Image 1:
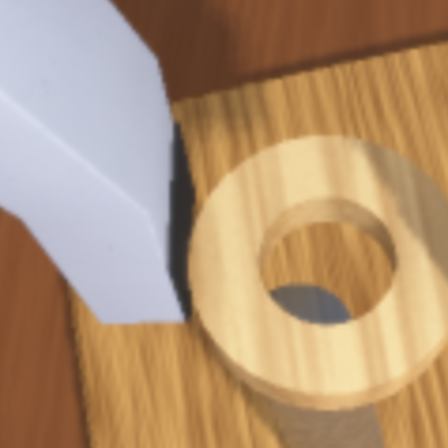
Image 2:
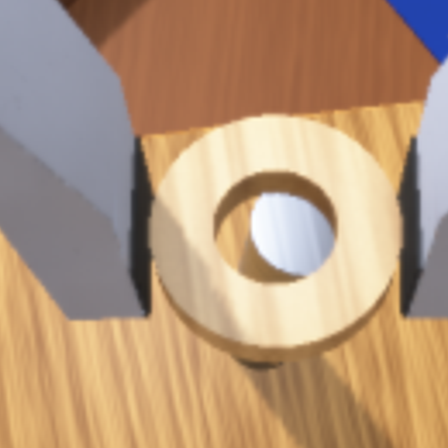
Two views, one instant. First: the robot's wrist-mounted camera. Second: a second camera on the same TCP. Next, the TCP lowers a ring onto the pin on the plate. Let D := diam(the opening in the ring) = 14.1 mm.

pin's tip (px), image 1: (296, 336)
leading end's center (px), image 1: (327, 282)
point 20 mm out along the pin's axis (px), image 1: (267, 264)
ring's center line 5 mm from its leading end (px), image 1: (327, 265)
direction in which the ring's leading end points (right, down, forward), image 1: [0.00, 0.18, 0.98]
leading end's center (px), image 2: (275, 248)
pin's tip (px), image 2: (303, 226)
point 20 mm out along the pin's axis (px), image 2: (328, 162)
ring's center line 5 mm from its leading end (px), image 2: (275, 231)
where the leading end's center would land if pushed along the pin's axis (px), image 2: (271, 259)
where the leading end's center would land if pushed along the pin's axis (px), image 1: (331, 297)

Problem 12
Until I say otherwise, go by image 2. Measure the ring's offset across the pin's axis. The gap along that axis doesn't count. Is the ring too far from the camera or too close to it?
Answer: Too close to the camera, by 6 mm.

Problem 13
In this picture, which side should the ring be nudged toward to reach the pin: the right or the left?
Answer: It should be nudged toward the right.

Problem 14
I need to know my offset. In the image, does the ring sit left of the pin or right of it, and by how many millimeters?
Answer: Left of it, 2 mm

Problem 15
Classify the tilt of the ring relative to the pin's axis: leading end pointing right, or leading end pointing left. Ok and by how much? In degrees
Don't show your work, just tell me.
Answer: 7 degrees right

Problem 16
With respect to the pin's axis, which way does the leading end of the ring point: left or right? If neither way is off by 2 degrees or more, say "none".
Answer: right
